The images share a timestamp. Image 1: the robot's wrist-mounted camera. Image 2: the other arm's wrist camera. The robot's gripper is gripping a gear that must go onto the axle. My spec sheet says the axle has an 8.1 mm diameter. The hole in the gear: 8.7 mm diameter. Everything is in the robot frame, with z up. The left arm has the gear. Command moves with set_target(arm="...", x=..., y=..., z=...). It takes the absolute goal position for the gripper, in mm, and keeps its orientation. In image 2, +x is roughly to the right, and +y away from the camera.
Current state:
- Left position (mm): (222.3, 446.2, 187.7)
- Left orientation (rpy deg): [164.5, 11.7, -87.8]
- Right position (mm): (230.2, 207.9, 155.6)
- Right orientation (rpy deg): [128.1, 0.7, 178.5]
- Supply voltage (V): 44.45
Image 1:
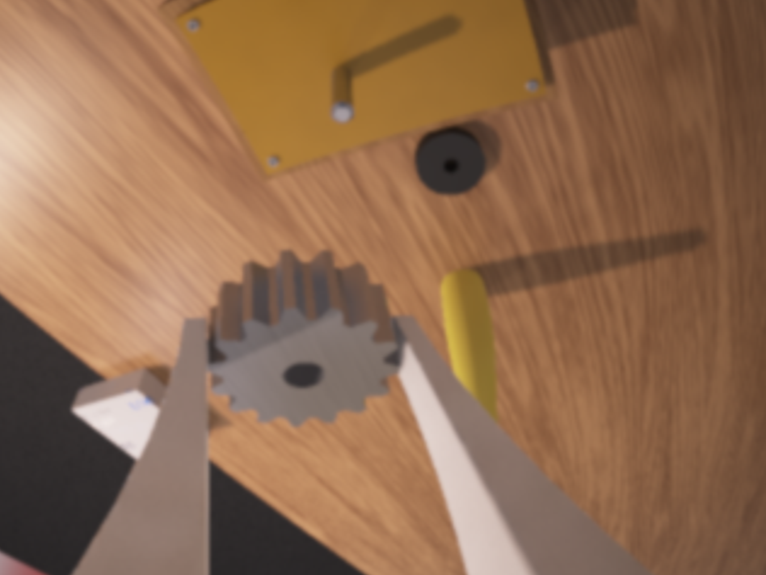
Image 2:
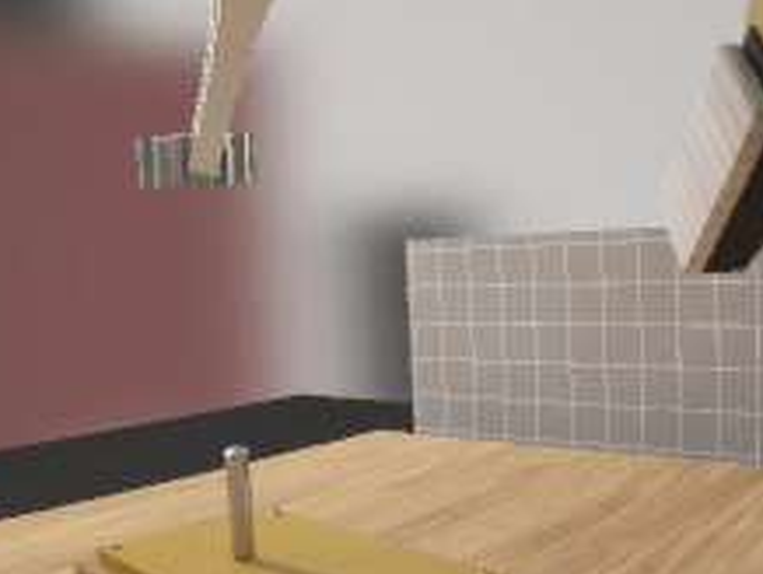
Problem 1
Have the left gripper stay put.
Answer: set_target(arm="left", x=222.3, y=446.2, z=187.7)
